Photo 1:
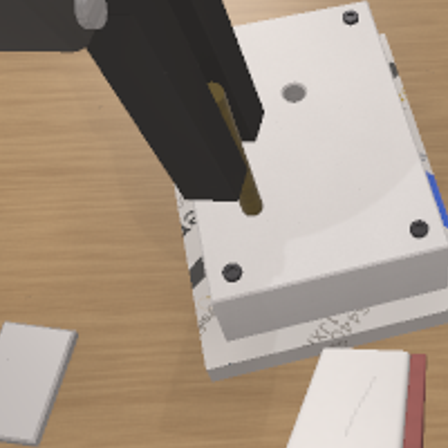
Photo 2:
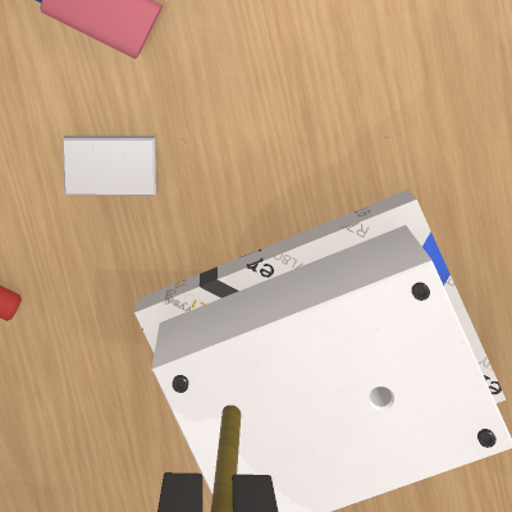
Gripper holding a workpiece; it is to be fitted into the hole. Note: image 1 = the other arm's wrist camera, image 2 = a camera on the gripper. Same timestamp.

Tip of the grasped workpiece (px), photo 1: x=252, y=207
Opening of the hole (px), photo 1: x=294, y=92
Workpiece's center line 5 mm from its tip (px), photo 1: x=248, y=195
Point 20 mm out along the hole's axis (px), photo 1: x=283, y=31
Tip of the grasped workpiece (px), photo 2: x=231, y=413
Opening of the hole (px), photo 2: x=381, y=398
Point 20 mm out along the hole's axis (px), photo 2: x=409, y=471
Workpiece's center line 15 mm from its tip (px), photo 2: x=226, y=469
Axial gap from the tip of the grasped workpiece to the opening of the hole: 7 mm
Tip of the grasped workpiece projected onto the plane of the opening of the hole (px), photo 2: x=231, y=392
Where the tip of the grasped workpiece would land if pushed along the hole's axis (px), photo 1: x=257, y=223

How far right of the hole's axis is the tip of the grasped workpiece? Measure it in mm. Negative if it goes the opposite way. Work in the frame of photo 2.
-36

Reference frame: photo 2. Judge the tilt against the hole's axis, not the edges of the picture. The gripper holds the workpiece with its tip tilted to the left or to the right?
The tip is tilted to the right.

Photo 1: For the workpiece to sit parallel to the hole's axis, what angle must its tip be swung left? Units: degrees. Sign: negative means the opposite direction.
2.0

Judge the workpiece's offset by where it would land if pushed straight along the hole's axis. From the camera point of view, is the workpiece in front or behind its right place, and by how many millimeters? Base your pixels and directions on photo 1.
In front, 34 mm
